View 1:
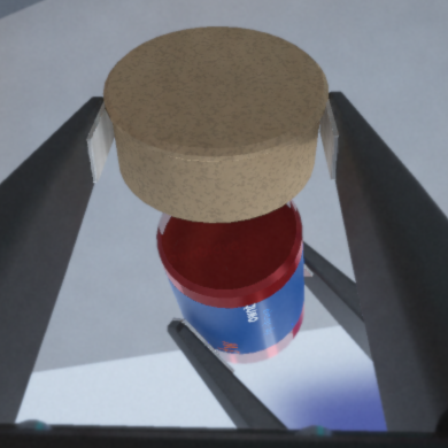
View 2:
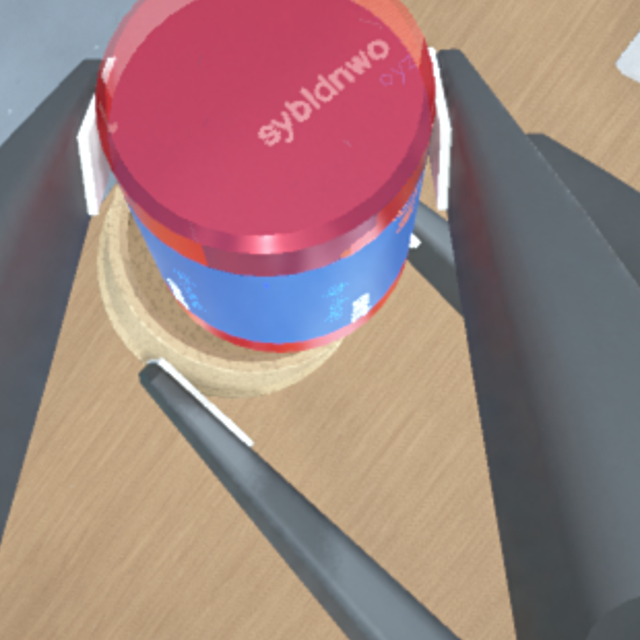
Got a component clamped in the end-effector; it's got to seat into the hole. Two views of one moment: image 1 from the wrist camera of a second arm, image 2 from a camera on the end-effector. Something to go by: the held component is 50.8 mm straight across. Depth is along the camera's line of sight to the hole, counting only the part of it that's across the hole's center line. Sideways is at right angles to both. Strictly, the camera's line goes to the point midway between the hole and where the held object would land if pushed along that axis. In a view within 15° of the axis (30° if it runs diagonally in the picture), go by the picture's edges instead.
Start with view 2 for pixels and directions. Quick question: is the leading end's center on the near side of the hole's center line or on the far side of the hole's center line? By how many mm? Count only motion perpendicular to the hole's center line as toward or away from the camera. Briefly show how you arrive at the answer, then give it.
View 2: leading end at (281, 230), hole at (247, 234)
View 1: leading end at (227, 227), hole at (215, 152)
Let g be the gap along the axis, d the offset away from view 2's camera, and s the offset to the right in view 2
s ≈ 5.7 mm
In view 2 it looks 4.0 mm out along the axis: 0.32 g + 0.95 d - 0.03 s = 4.0
In view 1 it looks 25.8 mm out along the axis: 0.77 g - 0.14 d + 0.63 s = 25.8
Solving: g = 27.9 mm, d = -5.0 mm
So: 5.0 mm to the near side

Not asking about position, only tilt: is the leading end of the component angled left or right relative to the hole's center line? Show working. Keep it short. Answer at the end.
Leading end at (281, 230)
50 mm back along its center line: (268, 126)
If it were straight, that would be at (339, 141)
The difference has a component of 68.7 px left
At about 6.3 px/mm, that's 68.7 / 6.3 = 10.9 mm
Its back end leans asin(10.9 / 50) = 13° that way, so its leading end points right
So: Right
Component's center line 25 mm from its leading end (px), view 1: (234, 262)
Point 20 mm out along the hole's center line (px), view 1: (216, 197)
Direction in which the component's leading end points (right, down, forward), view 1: [-0.15, -0.58, -0.80]
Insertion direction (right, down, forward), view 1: [-0.03, -0.73, -0.68]
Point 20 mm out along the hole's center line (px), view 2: (262, 207)
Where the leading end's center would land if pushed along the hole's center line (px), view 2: (258, 266)
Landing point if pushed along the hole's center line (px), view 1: (228, 166)
